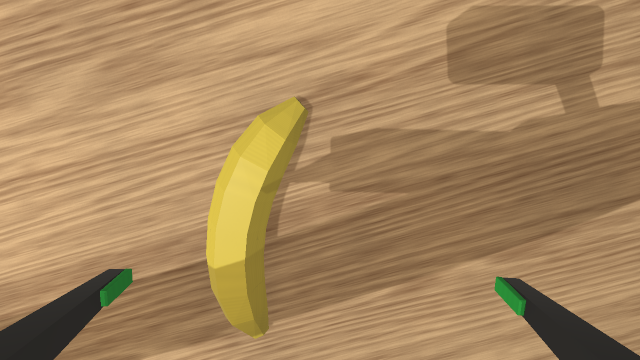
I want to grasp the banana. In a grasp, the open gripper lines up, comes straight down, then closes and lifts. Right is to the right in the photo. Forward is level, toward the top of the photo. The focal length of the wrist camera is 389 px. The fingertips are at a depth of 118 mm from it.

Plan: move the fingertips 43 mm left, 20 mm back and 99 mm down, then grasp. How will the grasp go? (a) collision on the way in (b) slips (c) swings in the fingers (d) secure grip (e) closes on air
d
